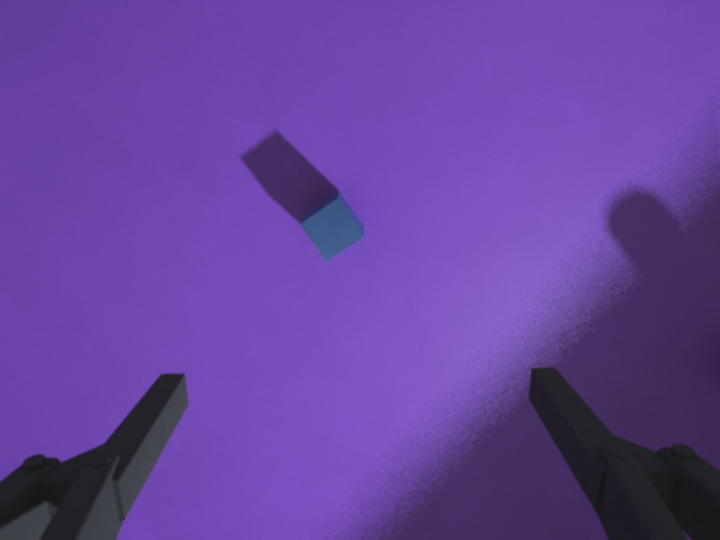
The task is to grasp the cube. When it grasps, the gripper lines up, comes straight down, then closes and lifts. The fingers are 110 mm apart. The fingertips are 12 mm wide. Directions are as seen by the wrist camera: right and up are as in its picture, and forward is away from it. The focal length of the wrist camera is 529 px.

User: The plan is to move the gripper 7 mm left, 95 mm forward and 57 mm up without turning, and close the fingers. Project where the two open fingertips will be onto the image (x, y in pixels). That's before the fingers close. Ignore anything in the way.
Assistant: [236, 232] and [455, 229]

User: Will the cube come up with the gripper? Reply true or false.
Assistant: true
